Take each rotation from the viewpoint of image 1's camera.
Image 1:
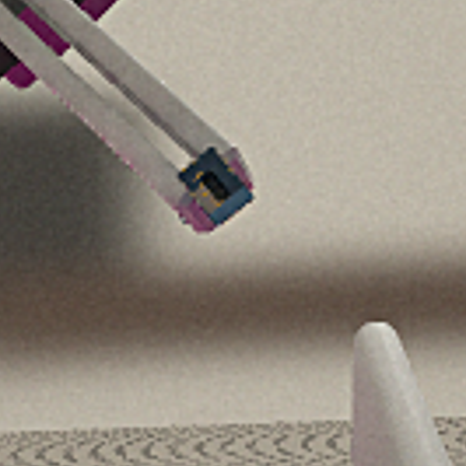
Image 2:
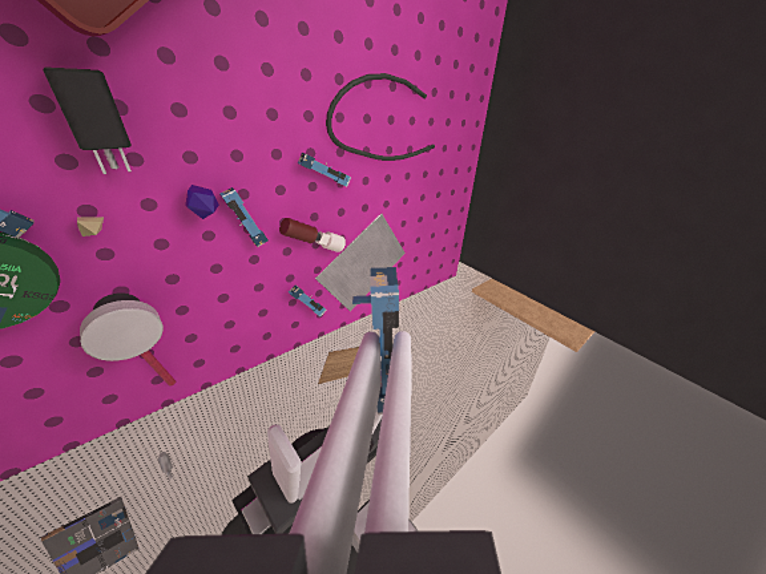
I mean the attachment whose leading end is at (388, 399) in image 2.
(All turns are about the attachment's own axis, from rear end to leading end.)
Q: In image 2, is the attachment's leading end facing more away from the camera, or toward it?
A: away

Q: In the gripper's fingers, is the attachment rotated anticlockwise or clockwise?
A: clockwise

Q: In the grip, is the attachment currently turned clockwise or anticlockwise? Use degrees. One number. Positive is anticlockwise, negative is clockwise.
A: -7
